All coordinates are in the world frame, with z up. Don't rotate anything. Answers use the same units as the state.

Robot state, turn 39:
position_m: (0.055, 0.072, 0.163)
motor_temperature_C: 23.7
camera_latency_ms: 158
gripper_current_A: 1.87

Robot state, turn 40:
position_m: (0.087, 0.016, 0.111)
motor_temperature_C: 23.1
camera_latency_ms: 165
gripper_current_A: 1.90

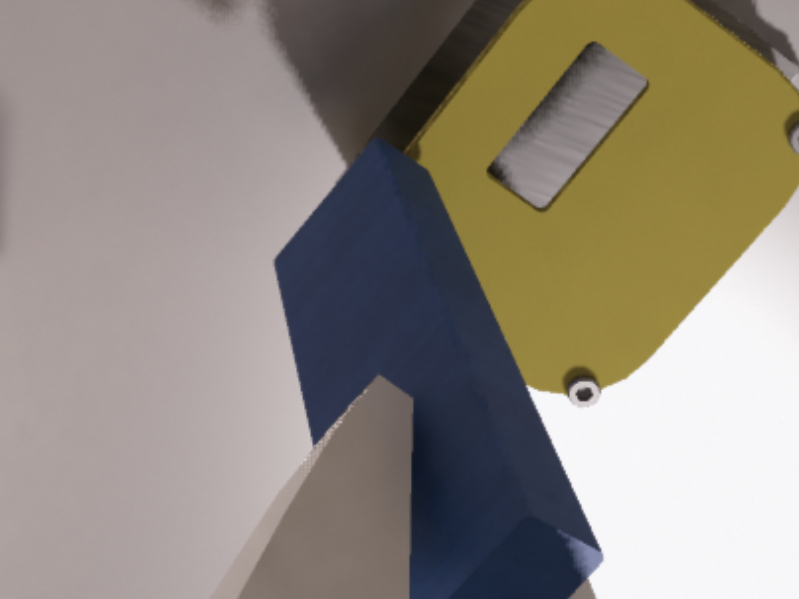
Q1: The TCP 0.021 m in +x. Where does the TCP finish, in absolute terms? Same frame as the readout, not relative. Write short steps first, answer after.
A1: Now at (0.087, 0.016, 0.111)
Move by (0.021, 0.000, 0.000)
x: 0.087 + 0.021 = 0.108
y: 0.016 + 0.000 = 0.016
z: 0.111 + 0.000 = 0.111
So: (0.108, 0.016, 0.111)
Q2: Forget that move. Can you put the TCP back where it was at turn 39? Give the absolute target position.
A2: (0.055, 0.072, 0.163)
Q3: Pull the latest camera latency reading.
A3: 165 ms
